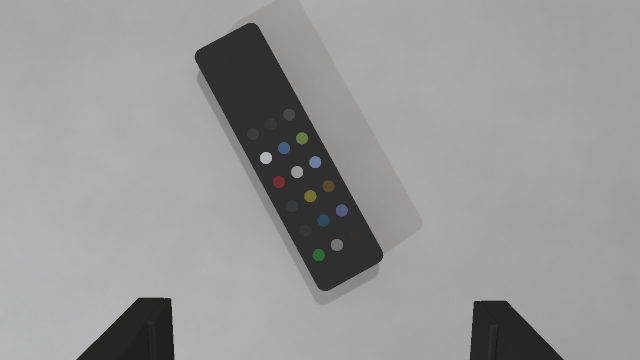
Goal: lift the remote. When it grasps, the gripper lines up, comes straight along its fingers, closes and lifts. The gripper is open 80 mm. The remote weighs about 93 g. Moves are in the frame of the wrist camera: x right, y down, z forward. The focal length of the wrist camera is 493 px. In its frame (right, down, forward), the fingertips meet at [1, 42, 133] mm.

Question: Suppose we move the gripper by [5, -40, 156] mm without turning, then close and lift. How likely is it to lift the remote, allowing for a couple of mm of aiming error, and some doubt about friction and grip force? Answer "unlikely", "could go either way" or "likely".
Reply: unlikely

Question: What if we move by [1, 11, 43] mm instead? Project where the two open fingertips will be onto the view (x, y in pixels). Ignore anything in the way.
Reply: [212, 328] and [437, 330]
